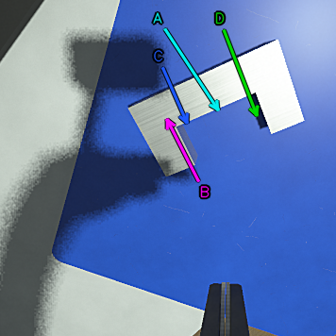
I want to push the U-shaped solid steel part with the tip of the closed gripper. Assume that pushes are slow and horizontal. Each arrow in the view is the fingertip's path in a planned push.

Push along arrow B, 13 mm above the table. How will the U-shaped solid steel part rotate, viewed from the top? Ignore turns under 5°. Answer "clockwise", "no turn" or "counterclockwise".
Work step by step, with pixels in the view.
The push goes from (198, 180) to (167, 120).
In the view, it goes mostly up.
The center of mass is at (214, 104).
The push's line passes left of the center of mass.
Pushing up, left of the center of mass, turns it clockwise.
Answer: clockwise
